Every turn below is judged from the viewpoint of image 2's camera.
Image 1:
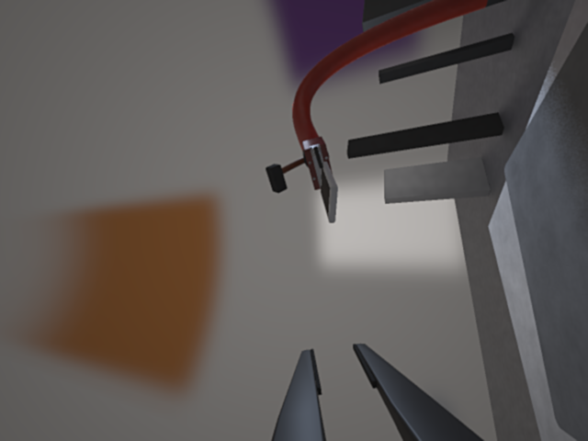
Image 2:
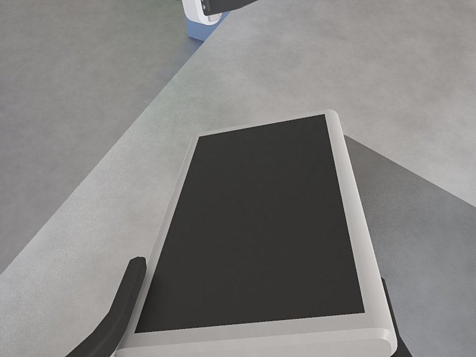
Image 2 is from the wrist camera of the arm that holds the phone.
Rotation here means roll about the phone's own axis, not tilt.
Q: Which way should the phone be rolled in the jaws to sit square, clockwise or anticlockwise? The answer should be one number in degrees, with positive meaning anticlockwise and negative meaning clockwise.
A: -15
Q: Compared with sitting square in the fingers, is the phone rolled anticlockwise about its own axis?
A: yes
